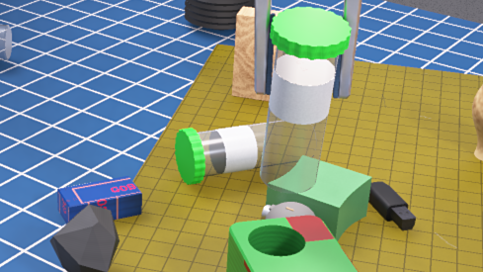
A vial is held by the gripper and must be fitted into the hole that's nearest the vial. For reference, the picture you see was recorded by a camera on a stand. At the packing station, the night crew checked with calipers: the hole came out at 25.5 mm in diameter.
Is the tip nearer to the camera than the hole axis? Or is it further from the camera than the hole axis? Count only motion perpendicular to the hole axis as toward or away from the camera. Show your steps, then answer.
Tip at (287, 177), hole at (276, 240)
Gap along the axis ≈ 25.8 mm
Pushed straight in, it lands at (283, 226)
Its miss has a component of 13.9 px further from the camera
Scale that way ≈ 1.19 px/mm
Offset = 13.9 / 1.19 = 11.7 mm
Answer: further
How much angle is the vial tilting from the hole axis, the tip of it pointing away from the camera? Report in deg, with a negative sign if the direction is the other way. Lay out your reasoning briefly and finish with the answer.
If it were straight, the vial would be seen about 61° from end-on
It's seen about 52° from end-on
Its rear end leans 61 - 52 = 9° nearer to the camera, so its tip points further from the camera
Answer: 9
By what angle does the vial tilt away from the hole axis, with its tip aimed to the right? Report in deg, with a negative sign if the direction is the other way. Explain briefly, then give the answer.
Tip at (287, 177)
50 mm back along its center line: (302, 81)
If it were straight, that would be at (298, 72)
The difference has a component of 5.5 px to the right
At about 2.45 px/mm, that's 5.5 / 2.45 = 2.2 mm
Its rear end leans asin(2.2 / 50) = 3° that way, so its tip points to the left
Answer: -3
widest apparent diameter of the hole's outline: 58 px
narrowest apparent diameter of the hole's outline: 31 px
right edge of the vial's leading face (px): (313, 180)
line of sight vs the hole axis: 57 degrees
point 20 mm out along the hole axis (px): (280, 201)
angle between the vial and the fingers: 26 degrees
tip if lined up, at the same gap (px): (281, 189)
